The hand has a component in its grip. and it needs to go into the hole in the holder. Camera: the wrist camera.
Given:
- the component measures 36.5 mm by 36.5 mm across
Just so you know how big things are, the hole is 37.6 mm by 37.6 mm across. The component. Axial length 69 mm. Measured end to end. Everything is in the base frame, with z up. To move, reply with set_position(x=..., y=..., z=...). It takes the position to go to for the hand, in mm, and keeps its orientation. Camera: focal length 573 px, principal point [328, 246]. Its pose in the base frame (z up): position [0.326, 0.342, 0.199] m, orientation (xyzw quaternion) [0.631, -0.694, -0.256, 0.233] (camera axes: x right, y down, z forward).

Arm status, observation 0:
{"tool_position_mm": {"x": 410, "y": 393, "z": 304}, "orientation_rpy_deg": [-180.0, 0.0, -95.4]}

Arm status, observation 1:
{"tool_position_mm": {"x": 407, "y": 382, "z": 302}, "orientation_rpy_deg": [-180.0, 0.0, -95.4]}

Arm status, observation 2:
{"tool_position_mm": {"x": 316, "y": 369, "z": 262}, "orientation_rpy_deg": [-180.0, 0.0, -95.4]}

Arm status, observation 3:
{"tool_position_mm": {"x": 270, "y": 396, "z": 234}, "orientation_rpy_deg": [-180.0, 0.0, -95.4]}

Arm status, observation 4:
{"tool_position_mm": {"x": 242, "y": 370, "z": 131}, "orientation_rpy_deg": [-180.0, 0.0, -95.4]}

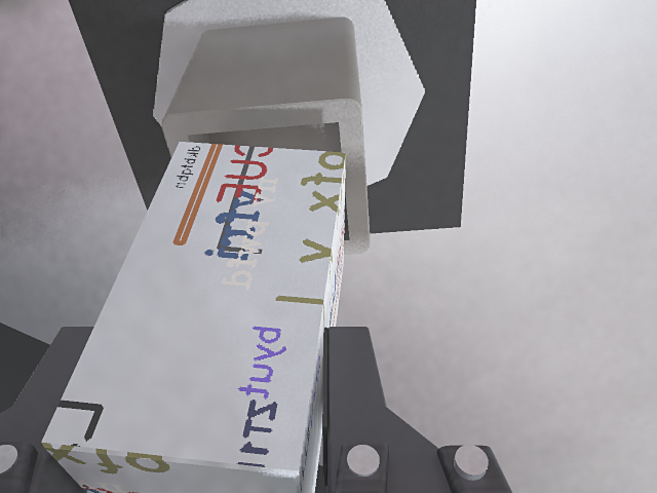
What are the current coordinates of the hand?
{"x": 242, "y": 370, "z": 131}
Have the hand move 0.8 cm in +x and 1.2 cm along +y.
set_position(x=250, y=382, z=131)
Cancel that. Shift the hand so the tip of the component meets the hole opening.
set_position(x=236, y=371, z=116)
